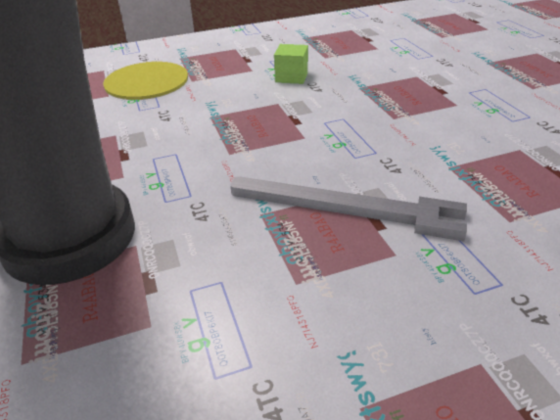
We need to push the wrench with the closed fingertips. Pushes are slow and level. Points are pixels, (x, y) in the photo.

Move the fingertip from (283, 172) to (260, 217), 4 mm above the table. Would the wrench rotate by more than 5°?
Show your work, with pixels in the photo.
In the photo, it goes mostly down.
The center of mass is at (353, 204).
The push's line passes left of the center of mass.
Pushing down, left of the center of mass, turns it counterclockwise.
Answer: Yes
